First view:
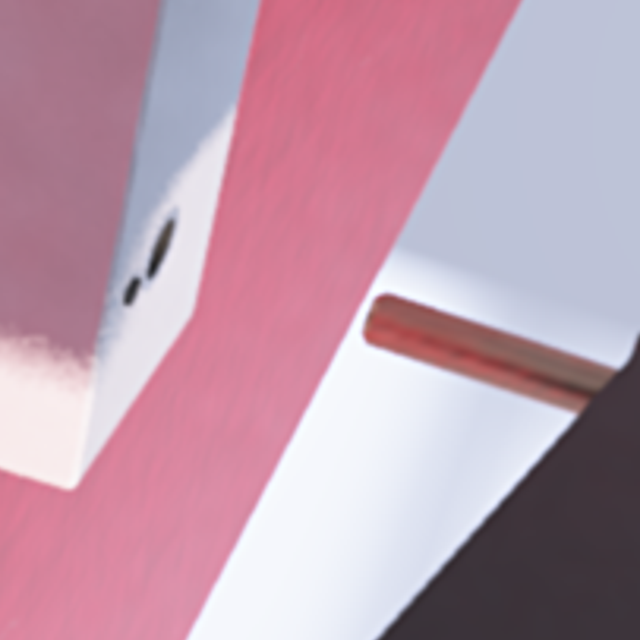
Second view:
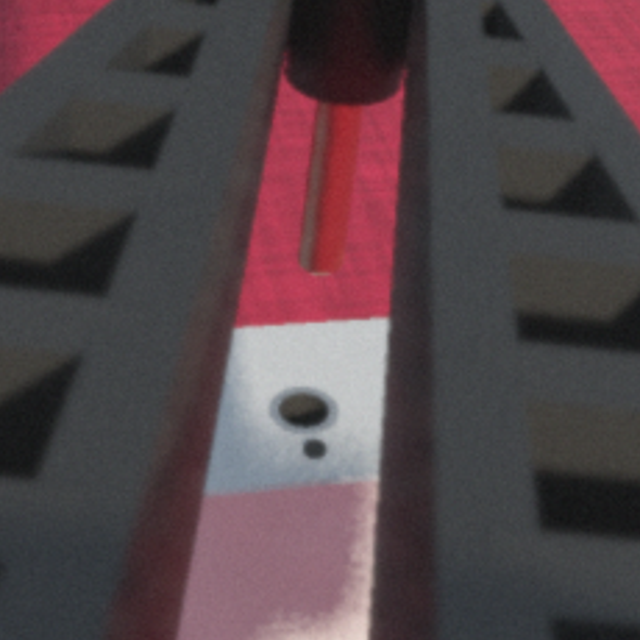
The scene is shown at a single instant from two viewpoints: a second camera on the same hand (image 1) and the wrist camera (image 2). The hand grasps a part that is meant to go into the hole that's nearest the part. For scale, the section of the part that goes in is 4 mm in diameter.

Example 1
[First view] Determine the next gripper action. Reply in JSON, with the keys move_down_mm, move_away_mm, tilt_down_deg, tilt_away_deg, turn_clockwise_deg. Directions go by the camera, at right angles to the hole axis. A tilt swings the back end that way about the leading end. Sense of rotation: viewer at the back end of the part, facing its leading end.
{"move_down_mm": 0.1, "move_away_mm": 0.1, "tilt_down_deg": 0, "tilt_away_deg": 0, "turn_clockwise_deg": 0}
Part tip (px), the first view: [367, 315]
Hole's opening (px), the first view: [160, 248]
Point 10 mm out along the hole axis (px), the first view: [302, 295]
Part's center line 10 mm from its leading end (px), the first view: [506, 361]
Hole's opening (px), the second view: [303, 410]
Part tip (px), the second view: [319, 265]
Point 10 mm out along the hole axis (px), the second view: [315, 312]
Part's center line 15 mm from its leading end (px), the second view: [339, 108]
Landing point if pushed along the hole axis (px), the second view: [302, 410]
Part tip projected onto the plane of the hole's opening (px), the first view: [160, 246]
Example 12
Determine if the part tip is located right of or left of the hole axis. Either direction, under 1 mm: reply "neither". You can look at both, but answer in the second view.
neither
